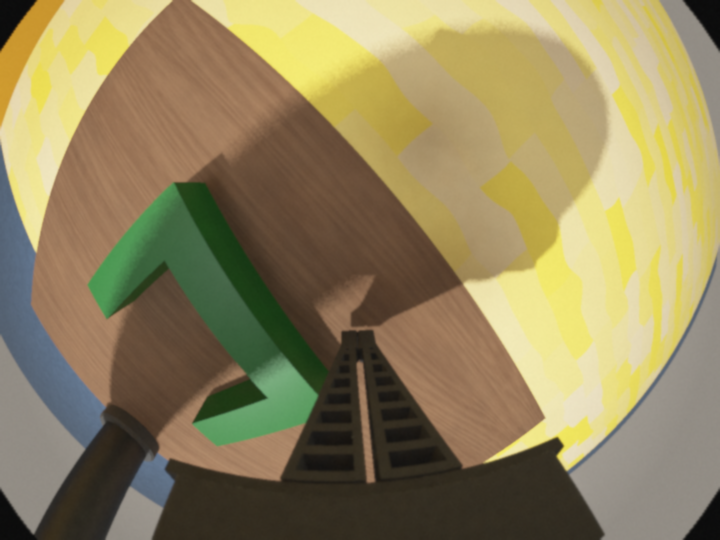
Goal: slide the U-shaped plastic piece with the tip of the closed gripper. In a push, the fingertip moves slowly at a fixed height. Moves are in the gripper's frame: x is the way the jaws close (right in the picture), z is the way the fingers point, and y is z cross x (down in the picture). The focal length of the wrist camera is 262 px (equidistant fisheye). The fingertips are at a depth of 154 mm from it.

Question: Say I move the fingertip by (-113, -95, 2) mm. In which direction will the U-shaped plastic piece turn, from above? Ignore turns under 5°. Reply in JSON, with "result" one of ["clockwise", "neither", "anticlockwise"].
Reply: {"result": "anticlockwise"}

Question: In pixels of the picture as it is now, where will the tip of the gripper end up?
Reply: (166, 188)

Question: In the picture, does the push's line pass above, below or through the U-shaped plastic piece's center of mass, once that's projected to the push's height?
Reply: Above it

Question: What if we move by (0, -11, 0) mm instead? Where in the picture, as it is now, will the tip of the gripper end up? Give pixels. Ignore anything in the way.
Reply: (357, 320)

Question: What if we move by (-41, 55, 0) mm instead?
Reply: (300, 400)

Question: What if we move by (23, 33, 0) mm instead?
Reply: (391, 376)
